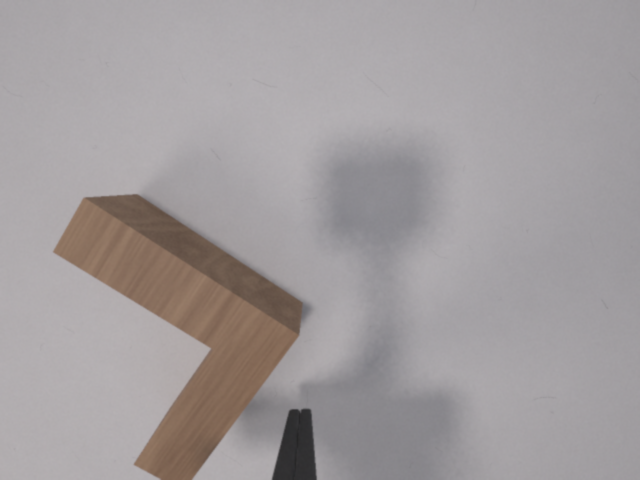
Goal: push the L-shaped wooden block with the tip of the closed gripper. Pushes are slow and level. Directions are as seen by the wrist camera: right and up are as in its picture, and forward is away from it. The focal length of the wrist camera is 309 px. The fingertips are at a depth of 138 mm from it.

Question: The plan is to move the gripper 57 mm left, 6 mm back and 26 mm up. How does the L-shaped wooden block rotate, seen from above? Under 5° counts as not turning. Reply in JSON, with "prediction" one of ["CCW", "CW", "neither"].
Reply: {"prediction": "CW"}
